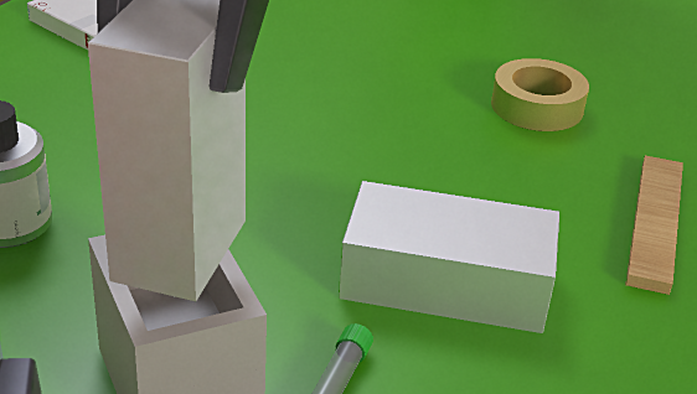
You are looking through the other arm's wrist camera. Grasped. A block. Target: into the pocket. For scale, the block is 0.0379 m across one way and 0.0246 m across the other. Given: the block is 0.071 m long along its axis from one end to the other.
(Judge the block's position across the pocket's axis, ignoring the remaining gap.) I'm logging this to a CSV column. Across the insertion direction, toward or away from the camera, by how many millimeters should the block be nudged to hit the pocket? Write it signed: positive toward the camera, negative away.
-7.6
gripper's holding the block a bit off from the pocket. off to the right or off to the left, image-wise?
to the right
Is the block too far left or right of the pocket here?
right
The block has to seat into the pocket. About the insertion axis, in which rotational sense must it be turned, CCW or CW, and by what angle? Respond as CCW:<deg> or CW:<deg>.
CCW:40.2
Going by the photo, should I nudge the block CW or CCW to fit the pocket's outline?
Nudge it 40.2° CCW.
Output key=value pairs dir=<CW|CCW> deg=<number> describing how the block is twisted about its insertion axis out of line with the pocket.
dir=CW deg=40.2
